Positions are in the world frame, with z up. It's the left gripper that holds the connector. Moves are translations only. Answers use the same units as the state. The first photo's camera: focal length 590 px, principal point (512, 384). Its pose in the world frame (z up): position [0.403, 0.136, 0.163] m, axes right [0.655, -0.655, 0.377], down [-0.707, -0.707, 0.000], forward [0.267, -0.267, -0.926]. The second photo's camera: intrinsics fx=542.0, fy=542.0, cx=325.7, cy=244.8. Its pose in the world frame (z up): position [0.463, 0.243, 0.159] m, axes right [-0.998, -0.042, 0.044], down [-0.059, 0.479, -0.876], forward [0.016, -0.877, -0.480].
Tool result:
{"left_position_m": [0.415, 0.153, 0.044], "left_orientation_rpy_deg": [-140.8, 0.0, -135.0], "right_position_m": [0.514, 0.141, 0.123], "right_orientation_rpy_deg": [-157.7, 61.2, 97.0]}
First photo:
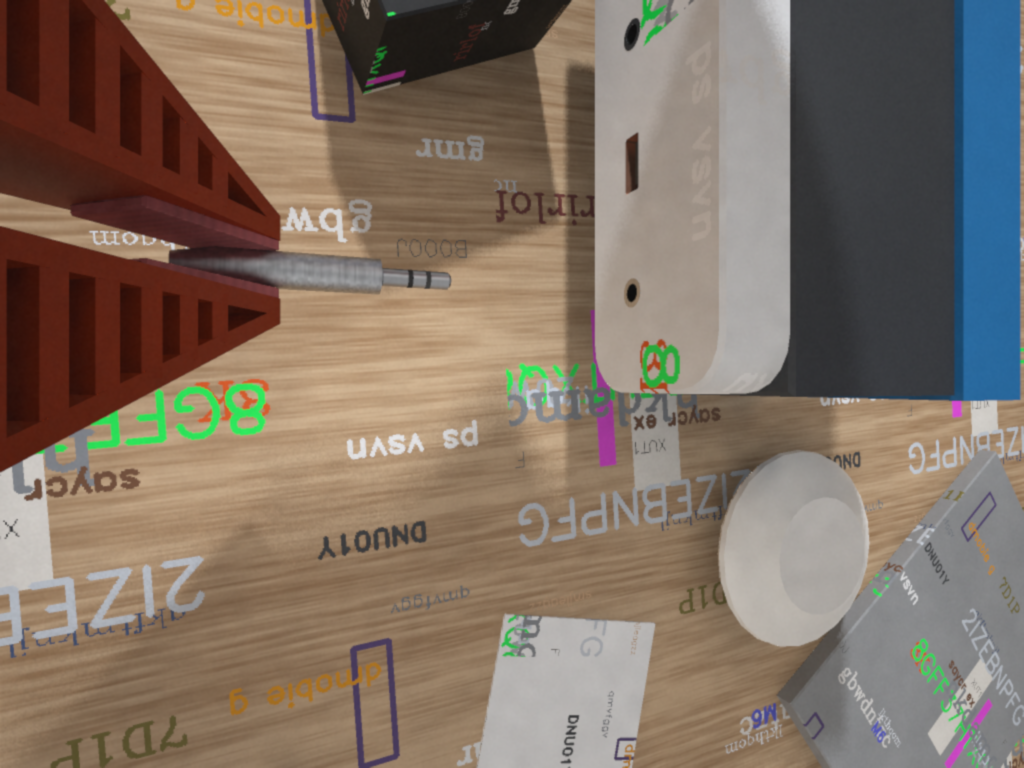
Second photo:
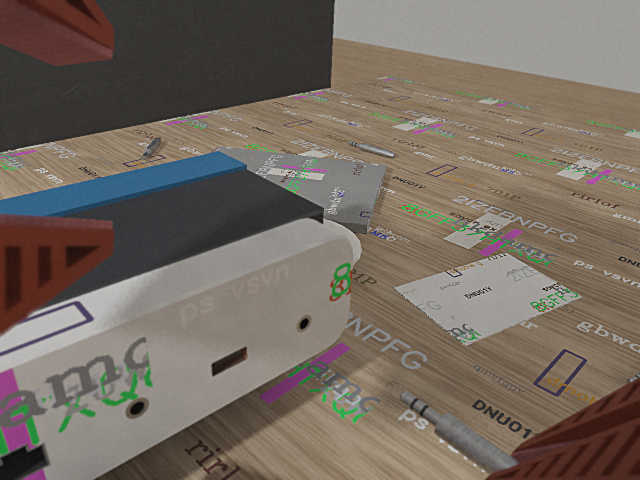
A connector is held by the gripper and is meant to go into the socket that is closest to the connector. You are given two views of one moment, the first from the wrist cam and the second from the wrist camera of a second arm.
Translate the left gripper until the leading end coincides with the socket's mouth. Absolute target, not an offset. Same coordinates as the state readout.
[0.446, 0.123, 0.044]
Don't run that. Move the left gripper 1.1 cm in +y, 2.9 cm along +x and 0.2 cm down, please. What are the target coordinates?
[0.444, 0.164, 0.042]
